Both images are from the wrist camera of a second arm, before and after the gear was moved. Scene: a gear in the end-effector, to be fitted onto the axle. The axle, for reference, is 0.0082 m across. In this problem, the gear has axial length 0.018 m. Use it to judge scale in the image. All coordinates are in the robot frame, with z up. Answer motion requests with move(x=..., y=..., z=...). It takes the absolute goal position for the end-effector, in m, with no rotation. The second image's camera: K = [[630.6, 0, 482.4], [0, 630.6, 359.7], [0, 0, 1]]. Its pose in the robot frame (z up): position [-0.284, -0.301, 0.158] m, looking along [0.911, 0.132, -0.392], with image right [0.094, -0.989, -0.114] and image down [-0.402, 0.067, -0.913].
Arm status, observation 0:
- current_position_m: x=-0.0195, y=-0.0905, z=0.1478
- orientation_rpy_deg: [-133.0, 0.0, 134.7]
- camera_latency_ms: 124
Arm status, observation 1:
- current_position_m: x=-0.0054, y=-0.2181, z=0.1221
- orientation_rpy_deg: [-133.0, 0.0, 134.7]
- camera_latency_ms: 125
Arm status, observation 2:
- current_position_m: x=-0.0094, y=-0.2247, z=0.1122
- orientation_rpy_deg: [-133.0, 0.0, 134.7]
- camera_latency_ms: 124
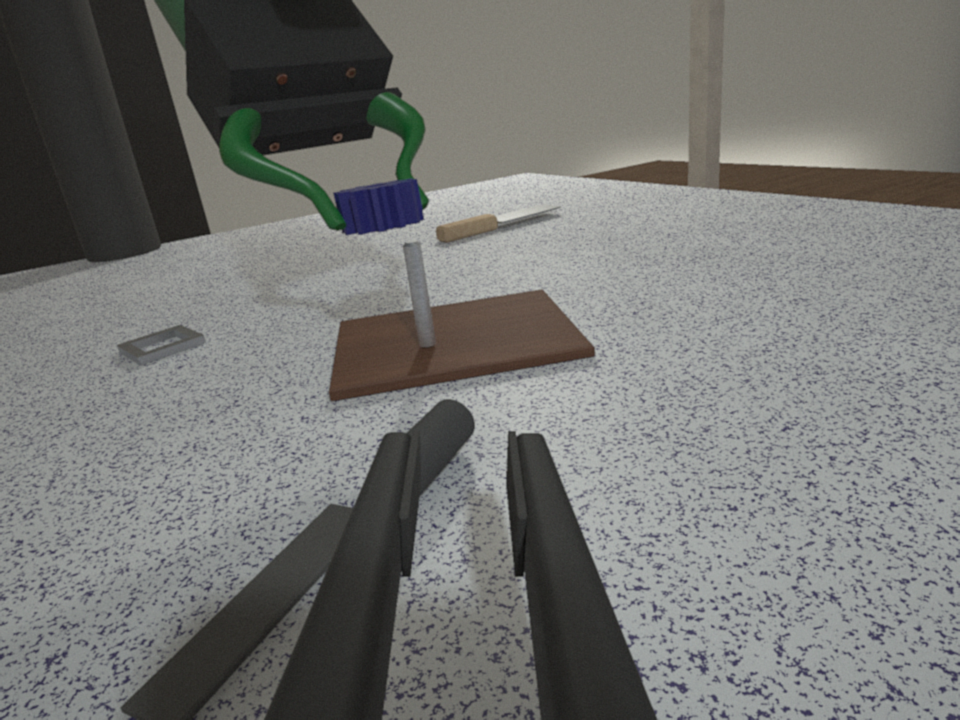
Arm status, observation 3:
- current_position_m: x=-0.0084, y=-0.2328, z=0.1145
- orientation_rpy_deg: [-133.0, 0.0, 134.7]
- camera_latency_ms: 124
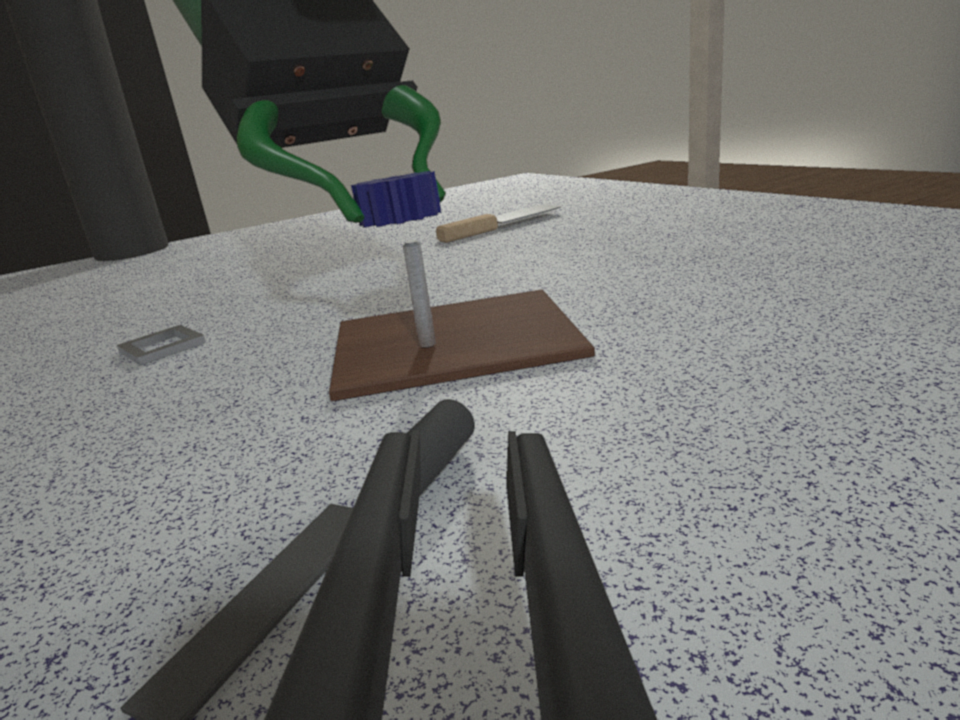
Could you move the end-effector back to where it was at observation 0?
move(x=-0.0195, y=-0.0905, z=0.1478)
